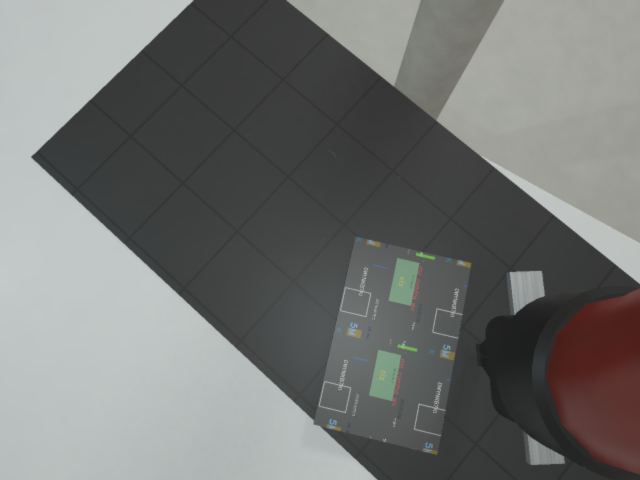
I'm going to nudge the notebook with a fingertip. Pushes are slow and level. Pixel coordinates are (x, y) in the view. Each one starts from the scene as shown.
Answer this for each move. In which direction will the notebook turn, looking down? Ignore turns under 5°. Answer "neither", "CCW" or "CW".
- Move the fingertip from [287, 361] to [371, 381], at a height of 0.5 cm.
CCW
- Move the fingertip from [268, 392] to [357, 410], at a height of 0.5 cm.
CCW
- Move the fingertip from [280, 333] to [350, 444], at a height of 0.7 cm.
CCW
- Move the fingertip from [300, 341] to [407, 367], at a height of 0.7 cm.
CCW
